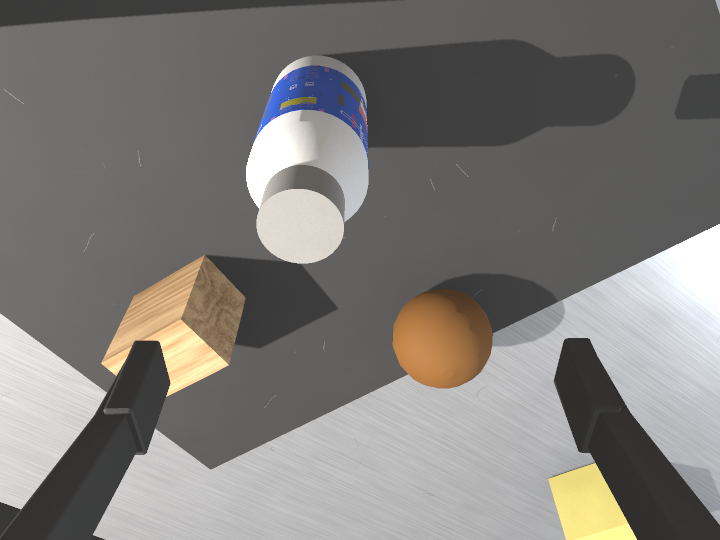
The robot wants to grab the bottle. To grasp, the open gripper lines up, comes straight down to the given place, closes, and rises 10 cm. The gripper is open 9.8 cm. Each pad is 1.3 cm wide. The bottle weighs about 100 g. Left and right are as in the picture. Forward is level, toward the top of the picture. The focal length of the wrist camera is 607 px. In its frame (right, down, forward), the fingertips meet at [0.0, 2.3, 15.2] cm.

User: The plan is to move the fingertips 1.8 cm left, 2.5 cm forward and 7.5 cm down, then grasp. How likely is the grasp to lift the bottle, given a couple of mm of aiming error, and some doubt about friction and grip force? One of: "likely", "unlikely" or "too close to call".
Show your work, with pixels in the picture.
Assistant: Open fingertips: [156, 144] and [456, 142]
Their height above the table: 9.1 cm
Way in: clear.
The fingers overlap it by 0.1 cm from their tips.
They meet a corner or a slope.
That's too steep for friction to hold.
Answer: unlikely

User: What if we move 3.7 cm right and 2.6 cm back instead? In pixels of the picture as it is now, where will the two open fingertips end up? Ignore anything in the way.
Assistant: [319, 430] and [675, 429]

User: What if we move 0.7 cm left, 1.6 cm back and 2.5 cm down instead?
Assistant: [174, 343] and [502, 341]

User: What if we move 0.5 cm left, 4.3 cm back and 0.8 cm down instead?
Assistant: [181, 447] and [505, 445]
